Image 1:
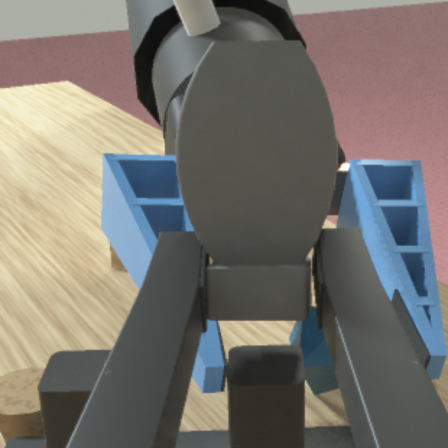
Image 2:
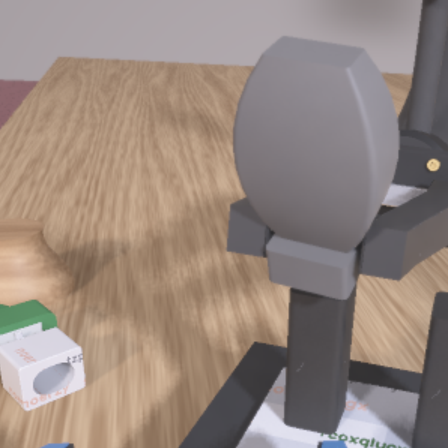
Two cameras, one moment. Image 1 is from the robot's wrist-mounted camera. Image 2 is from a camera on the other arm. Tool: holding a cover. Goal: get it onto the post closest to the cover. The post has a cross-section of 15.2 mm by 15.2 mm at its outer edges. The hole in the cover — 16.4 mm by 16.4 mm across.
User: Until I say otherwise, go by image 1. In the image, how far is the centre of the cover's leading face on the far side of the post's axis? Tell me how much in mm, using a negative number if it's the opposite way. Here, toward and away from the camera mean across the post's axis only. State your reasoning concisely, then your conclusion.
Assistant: Image 1: bottom at [261, 311], post at [265, 364]
Image 2: bottom at [322, 265], post at [324, 284]
Let g be the gap along the axis, d the offset away from image 1's camera, and s the offset to the right in image 1
s ≈ -0.6 mm
In image 1 it looks 10.6 mm out along the axis: 0.85 g + 0.52 d = 10.6
In image 2 it looks 4.6 mm out along the axis: 0.89 g - 0.44 d + 0.1 s = 4.6
Solving: g = 8.5 mm, d = 6.5 mm
Answer: 6.5
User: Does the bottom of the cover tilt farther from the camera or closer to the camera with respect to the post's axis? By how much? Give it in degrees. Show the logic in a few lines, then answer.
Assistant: If it were straight, the cover would be seen about 62° from end-on
It's seen about 80° from end-on
Its back end leans 80 - 62 = 18° farther from the camera, so its bottom points closer to the camera
Answer: 18 degrees closer
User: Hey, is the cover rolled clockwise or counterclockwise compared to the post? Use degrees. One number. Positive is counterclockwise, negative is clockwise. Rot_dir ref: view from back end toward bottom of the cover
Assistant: -6
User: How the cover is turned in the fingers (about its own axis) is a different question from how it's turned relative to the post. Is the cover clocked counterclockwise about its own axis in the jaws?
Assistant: no
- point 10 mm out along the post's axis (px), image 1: [264, 320]
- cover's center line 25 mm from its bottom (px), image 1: [260, 189]
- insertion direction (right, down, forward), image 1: [-0.01, 0.92, 0.38]
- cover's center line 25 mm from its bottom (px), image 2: [318, 180]
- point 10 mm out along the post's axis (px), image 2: [327, 249]
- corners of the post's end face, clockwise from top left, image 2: [304, 267], [359, 277], [346, 302], [287, 292]
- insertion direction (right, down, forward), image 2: [-0.09, 0.91, 0.39]
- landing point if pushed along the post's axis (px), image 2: [319, 295]
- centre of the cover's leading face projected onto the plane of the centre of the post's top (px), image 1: [262, 347]
